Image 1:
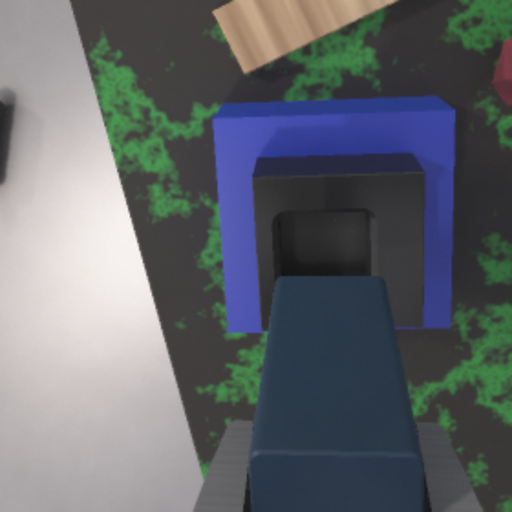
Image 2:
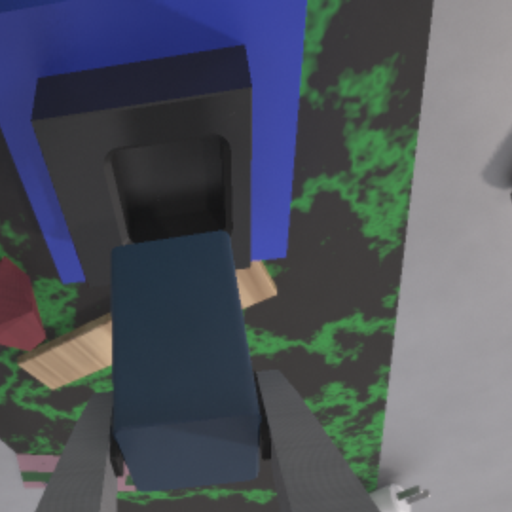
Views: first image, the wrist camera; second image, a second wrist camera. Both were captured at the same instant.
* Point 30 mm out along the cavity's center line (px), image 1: (330, 316)
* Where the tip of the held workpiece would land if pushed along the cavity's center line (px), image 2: (172, 199)

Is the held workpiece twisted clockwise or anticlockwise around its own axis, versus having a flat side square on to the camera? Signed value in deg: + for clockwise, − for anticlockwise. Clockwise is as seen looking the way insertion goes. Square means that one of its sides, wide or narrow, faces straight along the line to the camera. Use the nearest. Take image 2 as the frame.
-2.6
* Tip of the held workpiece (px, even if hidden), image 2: (175, 284)
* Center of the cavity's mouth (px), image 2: (172, 200)

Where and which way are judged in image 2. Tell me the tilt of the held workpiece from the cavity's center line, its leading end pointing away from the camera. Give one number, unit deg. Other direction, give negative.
0.9
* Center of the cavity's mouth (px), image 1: (325, 258)

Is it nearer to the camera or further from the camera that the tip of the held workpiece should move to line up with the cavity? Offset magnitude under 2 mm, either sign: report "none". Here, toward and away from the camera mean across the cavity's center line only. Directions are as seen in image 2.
none
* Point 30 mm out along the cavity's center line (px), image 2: (174, 276)
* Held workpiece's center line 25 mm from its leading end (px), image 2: (182, 361)
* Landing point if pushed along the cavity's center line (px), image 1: (325, 259)
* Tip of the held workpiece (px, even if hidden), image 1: (331, 323)

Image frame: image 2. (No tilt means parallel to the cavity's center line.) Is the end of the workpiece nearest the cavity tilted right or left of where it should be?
left
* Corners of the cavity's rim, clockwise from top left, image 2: (108, 156), (222, 140), (226, 237), (130, 249)

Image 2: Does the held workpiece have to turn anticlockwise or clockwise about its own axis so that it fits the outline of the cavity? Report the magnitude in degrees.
0.0 degrees
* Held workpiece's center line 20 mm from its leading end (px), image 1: (332, 382)

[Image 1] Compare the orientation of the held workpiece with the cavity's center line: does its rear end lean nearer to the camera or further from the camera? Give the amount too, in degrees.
0.6 degrees further
